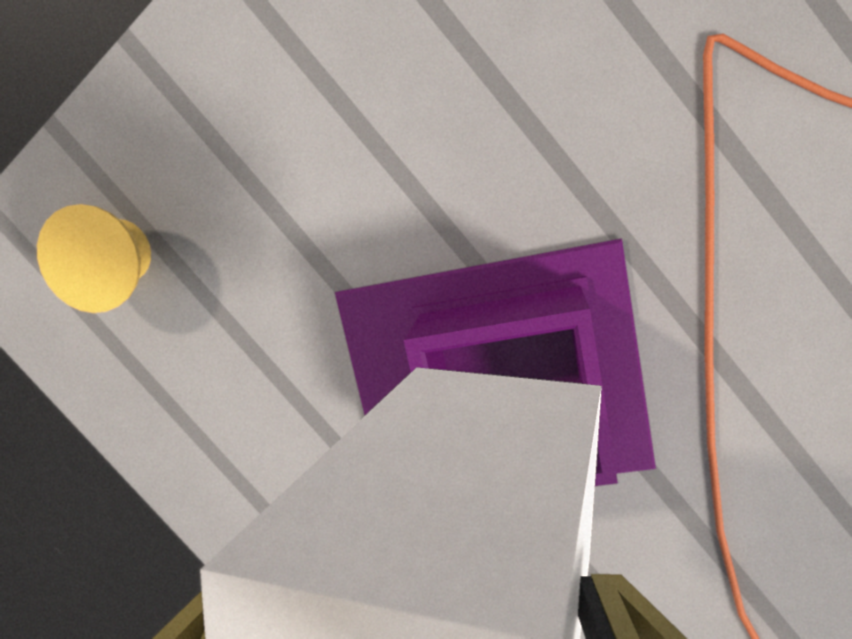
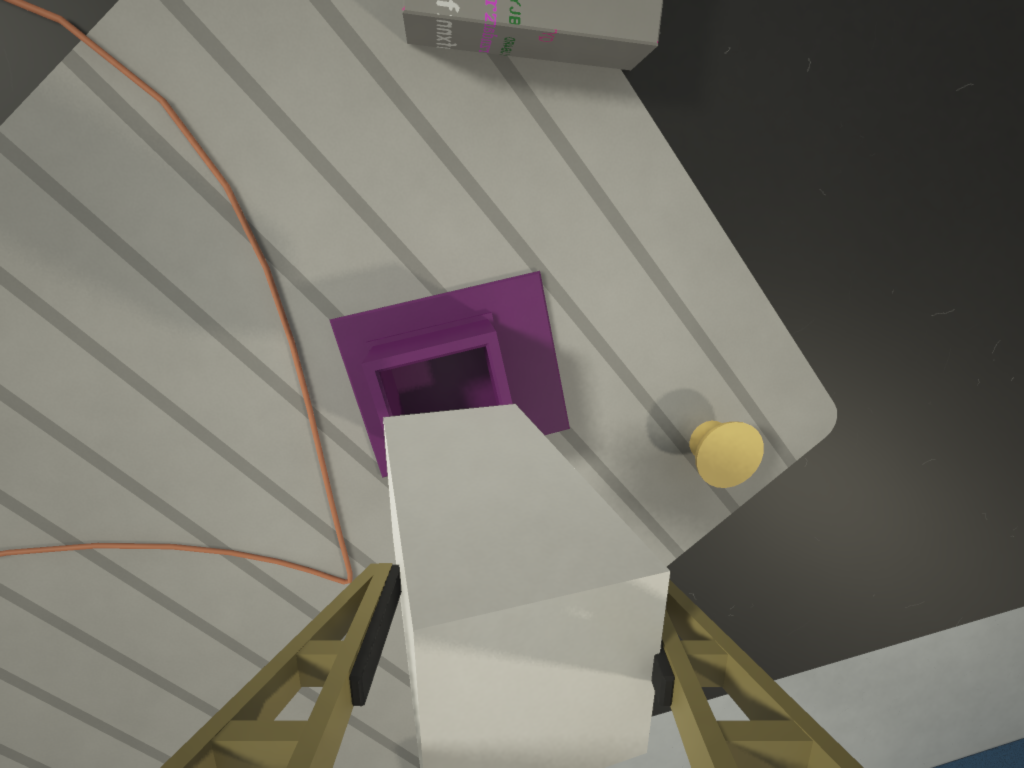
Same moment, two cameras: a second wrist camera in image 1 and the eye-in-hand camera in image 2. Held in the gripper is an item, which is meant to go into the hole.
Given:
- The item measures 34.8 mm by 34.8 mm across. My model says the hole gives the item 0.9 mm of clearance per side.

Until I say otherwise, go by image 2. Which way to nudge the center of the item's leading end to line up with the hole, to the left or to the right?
left

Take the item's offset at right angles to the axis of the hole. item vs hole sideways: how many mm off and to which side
1.1 mm, right

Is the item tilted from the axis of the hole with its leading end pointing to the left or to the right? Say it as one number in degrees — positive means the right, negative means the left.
-8.8

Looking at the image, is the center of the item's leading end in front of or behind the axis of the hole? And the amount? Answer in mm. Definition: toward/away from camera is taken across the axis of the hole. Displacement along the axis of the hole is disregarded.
4.5 mm behind

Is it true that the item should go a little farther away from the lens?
No

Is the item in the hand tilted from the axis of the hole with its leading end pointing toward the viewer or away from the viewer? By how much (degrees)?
1.3° toward

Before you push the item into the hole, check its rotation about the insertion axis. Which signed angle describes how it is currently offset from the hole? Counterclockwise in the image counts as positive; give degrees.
-12.2°
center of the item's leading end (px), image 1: (502, 462)
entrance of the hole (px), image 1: (511, 412)
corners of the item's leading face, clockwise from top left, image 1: (416, 367), (601, 386), (589, 559), (415, 529)
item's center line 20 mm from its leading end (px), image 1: (479, 512)
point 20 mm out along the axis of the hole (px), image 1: (509, 446)
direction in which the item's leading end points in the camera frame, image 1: [0.30, -0.21, 0.93]
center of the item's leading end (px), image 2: (453, 470)
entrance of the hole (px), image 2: (446, 409)
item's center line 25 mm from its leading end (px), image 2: (474, 521)
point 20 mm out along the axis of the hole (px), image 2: (447, 431)
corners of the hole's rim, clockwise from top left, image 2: (378, 372), (486, 346), (509, 443), (409, 469)
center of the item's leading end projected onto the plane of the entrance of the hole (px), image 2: (450, 421)
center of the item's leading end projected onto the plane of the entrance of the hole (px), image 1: (506, 394)

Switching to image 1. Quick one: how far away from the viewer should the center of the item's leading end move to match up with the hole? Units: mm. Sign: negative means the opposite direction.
+4.4
